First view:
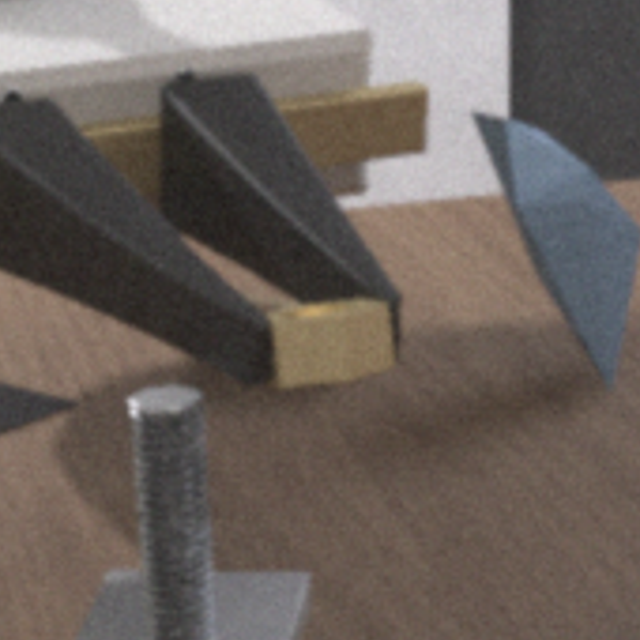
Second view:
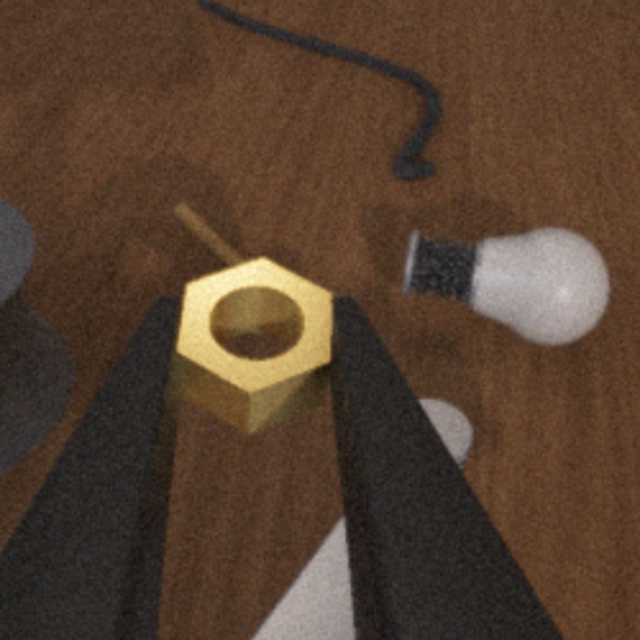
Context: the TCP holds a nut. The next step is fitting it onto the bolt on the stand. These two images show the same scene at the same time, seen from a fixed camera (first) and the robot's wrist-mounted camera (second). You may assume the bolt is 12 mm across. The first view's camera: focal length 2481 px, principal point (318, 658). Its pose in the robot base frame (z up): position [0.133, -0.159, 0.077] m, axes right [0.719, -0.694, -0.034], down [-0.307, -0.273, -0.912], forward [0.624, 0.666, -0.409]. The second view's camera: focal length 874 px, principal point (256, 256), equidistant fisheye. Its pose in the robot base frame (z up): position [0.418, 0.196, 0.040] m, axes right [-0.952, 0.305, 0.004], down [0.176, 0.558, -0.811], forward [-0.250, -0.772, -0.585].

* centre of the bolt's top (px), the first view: (166, 397)
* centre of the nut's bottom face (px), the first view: (325, 375)
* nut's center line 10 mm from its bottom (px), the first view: (317, 312)
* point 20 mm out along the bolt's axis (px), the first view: (158, 273)
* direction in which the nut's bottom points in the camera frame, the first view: [0.12, 0.96, 0.24]
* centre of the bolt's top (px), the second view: (430, 428)
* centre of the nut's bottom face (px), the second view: (255, 368)
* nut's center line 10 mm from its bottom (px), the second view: (256, 322)
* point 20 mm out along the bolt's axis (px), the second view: (452, 312)
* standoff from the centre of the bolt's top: 2.2 mm
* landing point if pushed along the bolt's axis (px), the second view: (255, 379)
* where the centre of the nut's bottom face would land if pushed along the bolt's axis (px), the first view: (326, 388)
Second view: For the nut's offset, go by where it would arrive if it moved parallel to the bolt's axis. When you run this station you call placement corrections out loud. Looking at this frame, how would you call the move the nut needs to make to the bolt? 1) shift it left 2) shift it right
2
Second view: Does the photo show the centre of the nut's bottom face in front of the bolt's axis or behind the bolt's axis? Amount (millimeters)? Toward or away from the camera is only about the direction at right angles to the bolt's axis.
behind, 6.2 mm
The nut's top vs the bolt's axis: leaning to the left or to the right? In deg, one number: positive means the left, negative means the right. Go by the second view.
-2
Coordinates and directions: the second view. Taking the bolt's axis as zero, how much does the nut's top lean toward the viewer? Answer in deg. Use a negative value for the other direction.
11
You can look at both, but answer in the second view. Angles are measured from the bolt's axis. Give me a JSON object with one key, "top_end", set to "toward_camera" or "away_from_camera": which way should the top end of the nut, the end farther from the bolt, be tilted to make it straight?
{"top_end": "away_from_camera"}
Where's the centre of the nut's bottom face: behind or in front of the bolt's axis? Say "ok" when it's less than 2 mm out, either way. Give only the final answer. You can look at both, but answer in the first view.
ok
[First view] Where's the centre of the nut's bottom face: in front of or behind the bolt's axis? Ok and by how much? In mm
behind, 0.6 mm
